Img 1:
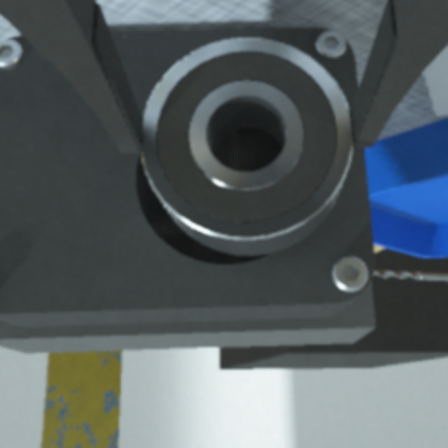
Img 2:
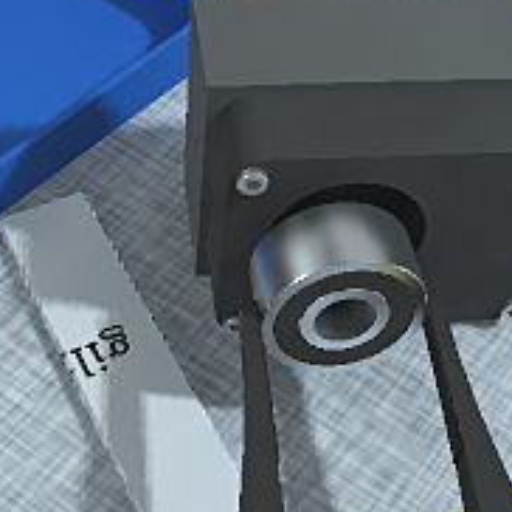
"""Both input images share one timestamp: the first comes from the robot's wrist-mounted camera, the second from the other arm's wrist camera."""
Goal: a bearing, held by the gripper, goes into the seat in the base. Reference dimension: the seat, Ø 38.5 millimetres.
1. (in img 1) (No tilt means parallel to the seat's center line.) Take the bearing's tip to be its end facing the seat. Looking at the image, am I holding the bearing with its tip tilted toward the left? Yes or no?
No
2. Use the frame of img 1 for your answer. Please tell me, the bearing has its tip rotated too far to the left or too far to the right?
Too far to the right.
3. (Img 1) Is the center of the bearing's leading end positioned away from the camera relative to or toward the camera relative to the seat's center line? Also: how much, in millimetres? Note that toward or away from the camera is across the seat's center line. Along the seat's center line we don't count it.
0 mm
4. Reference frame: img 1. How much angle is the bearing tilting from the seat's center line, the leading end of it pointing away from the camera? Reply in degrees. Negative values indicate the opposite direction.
3
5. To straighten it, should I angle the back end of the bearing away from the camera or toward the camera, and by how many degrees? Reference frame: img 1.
Away from the camera, 3 degrees
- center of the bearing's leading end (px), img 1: x=249, y=161
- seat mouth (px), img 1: x=227, y=173
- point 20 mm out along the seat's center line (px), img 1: x=223, y=137
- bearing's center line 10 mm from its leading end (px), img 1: x=247, y=146
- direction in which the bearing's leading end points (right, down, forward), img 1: [0.03, 0.32, 0.95]
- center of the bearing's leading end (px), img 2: x=330, y=261
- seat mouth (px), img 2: x=346, y=239
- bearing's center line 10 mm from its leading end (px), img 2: x=338, y=294
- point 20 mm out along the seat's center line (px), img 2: x=360, y=308
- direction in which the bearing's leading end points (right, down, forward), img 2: [-0.02, -0.73, 0.68]
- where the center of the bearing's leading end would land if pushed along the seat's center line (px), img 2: x=326, y=241
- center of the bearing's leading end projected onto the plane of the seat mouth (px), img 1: x=249, y=171
